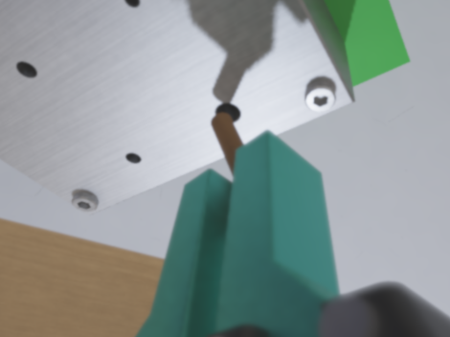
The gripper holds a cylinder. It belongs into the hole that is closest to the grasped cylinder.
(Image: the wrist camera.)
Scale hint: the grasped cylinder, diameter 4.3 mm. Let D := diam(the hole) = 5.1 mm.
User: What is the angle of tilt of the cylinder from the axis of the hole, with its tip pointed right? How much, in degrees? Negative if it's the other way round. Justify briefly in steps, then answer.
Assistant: Tip at [221, 121]
10 mm back along its center line: [235, 152]
If it were straight, that would be at [216, 157]
The difference has a component of 18.5 px right
At about 5.52 px/mm, that's 18.5 / 5.52 = 3.4 mm
Its rear end leans asin(3.4 / 10) = 20° that way, so its tip points left
Final answer: -20
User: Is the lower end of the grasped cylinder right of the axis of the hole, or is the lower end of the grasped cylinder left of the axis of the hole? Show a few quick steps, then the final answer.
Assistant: Tip at [221, 121], hole at [228, 113]
Gap along the axis ≈ 4.1 mm
Pushed straight in, it lands at [222, 108]
Its miss has a component of 5.7 px left
Scale that way ≈ 4.93 px/mm
Offset = 5.7 / 4.93 = 1.2 mm
Final answer: Left
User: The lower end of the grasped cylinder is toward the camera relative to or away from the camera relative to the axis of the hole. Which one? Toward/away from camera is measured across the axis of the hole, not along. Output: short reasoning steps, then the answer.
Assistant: Tip at [221, 121], hole at [228, 113]
Gap along the axis ≈ 4.1 mm
Pushed straight in, it lands at [222, 108]
Its miss has a component of 3.6 px toward the camera
Scale that way ≈ 3.81 px/mm
Offset = 3.6 / 3.81 = 0.9 mm
Final answer: Toward
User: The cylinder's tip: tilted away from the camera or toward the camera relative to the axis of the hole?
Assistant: Away
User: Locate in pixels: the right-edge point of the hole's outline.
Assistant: [240, 115]
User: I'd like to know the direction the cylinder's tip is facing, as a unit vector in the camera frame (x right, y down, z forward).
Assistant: [-0.37, -0.69, 0.62]
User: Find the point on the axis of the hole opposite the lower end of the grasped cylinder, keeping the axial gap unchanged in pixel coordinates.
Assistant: [226, 126]
